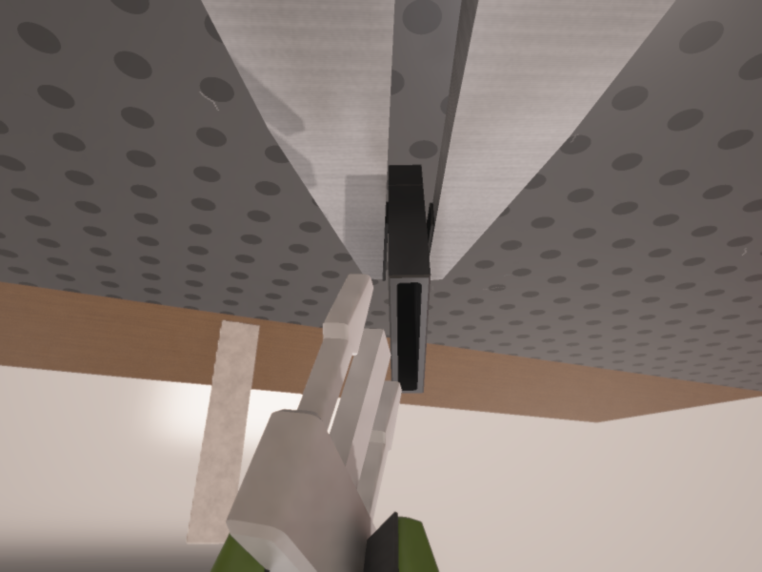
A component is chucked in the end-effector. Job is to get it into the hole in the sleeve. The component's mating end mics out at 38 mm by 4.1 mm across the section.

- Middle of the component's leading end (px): (377, 339)
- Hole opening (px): (408, 343)
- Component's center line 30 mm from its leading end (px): (333, 494)
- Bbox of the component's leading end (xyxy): [346, 274, 402, 392]
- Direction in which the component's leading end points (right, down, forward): [0.21, -0.69, 0.69]
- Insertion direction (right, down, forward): [0.01, -0.73, 0.69]
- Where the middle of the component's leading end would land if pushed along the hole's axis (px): (378, 309)
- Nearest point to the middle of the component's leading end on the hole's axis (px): (409, 373)
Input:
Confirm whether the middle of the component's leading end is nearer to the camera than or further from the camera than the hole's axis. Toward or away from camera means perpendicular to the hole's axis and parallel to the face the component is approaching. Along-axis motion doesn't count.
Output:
Nearer
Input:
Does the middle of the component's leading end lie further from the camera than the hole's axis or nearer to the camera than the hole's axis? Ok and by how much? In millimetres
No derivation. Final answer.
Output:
Nearer, 11.5 mm
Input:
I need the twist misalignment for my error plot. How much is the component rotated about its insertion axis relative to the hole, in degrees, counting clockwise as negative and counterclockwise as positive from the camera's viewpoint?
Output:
9.4°
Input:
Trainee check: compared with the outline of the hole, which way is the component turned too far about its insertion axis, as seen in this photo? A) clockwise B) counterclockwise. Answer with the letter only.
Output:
B
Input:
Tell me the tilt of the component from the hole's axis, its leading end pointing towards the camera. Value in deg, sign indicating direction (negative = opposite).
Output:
-1.7
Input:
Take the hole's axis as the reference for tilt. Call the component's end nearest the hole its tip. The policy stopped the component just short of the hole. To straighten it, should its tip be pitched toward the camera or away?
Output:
Its tip should be pitched toward the camera.
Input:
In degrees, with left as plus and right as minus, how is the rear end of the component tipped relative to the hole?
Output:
+11.7°
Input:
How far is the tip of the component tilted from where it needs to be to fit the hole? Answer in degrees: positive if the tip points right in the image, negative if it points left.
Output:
+11.7°
